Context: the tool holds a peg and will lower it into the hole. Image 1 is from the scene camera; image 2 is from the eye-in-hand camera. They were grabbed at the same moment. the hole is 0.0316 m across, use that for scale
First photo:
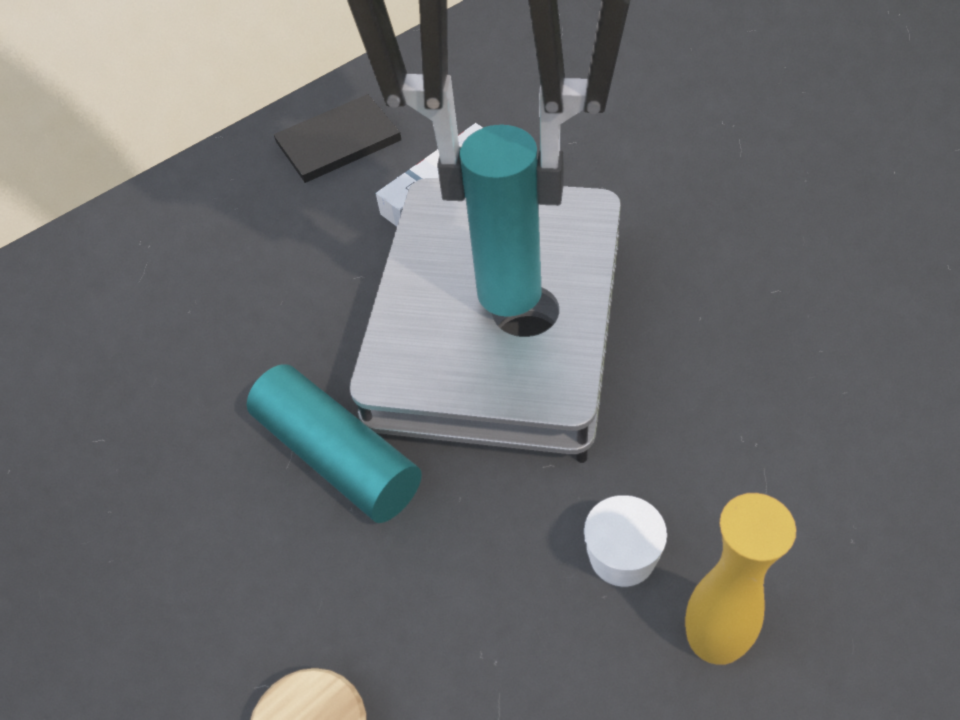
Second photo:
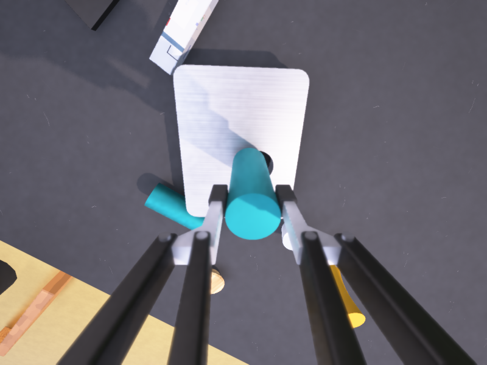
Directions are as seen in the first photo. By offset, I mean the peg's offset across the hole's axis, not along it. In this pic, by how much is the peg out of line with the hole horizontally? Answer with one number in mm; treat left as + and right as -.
+7 mm

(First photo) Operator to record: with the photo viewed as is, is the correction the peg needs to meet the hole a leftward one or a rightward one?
Rightward

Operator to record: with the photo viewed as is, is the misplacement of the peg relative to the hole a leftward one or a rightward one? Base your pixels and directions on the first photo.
Leftward

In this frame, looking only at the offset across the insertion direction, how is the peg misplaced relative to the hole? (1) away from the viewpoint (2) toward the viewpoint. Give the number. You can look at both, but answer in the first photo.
1

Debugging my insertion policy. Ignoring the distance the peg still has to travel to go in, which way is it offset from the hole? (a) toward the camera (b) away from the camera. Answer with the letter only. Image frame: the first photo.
b
